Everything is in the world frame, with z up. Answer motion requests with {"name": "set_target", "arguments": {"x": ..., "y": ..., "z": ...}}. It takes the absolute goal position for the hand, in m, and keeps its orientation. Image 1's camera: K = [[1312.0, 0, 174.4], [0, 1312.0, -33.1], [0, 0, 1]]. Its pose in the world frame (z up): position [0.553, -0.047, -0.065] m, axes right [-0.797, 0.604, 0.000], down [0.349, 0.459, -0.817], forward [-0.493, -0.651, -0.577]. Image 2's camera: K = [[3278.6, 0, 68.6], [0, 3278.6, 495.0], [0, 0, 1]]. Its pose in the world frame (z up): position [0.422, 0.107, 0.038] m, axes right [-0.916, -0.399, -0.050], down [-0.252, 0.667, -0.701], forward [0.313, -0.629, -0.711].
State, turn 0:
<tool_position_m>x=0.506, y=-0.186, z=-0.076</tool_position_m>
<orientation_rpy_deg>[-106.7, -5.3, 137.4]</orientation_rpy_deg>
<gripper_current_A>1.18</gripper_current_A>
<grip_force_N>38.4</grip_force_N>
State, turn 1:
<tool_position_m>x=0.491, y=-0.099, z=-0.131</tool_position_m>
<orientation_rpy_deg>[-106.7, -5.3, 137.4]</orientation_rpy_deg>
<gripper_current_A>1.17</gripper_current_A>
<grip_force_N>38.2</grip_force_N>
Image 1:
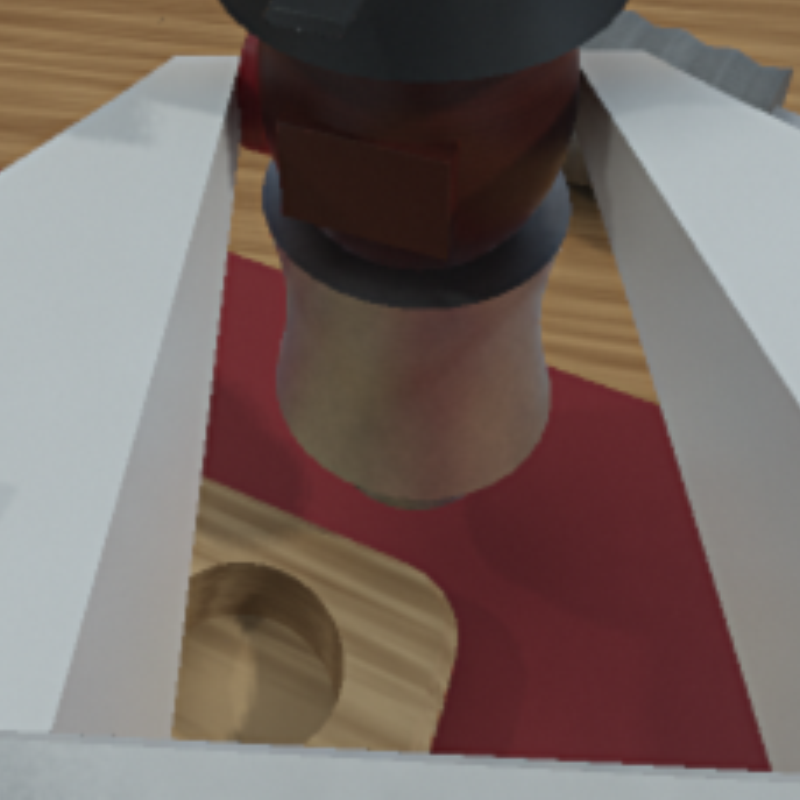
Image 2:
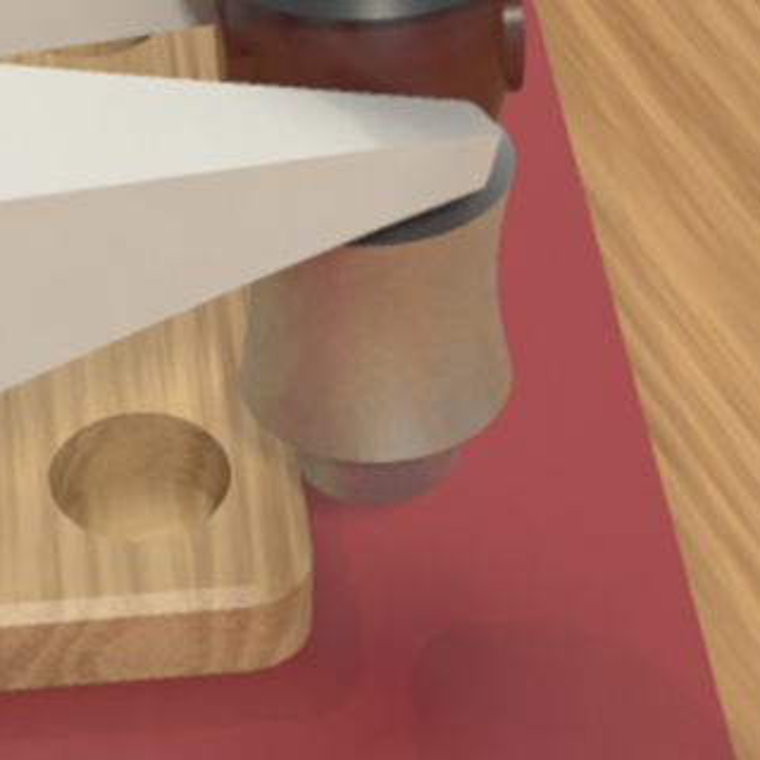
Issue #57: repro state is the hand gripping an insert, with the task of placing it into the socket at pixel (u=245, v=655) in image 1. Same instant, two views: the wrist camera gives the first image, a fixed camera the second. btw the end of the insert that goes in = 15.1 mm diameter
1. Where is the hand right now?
x=0.491, y=-0.099, z=-0.131

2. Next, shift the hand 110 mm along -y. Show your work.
Now at x=0.491, y=-0.099, z=-0.131
Move by x=0.000, y=-0.110, z=0.000
x: 0.491 + 0.000 = 0.491
y: -0.099 - 0.110 = -0.209
z: -0.131 + 0.000 = -0.131
Answer: {"name": "set_target", "arguments": {"x": 0.491, "y": -0.209, "z": -0.131}}

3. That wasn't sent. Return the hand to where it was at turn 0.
{"name": "set_target", "arguments": {"x": 0.506, "y": -0.186, "z": -0.076}}

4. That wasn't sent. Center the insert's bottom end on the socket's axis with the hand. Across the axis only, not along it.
{"name": "set_target", "arguments": {"x": 0.513, "y": -0.096, "z": -0.131}}
